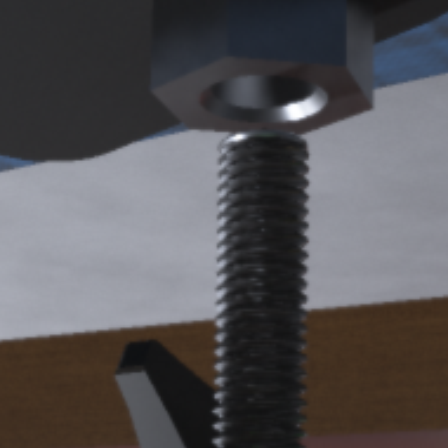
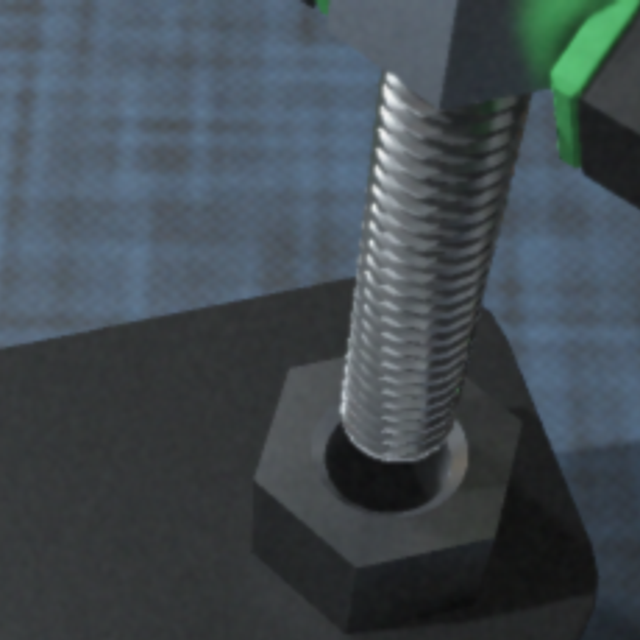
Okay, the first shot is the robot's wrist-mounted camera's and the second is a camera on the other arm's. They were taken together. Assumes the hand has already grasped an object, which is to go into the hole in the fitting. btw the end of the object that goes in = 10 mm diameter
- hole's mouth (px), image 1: (262, 99)
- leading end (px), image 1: (263, 143)
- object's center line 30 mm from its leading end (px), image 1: (260, 416)
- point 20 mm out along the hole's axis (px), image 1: (260, 276)
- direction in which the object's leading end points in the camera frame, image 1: [0.04, -0.97, 0.22]
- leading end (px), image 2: (397, 416)
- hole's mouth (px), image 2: (389, 450)
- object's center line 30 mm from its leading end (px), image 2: (445, 143)
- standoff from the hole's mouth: 5.1 mm
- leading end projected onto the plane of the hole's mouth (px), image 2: (390, 451)
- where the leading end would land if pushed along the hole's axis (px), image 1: (264, 99)

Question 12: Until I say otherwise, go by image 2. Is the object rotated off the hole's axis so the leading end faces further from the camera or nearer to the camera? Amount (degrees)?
0 degrees

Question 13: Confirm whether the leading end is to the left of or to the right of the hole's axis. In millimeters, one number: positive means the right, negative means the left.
0.1

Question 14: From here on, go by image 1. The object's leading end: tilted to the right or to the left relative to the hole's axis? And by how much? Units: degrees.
0 degrees
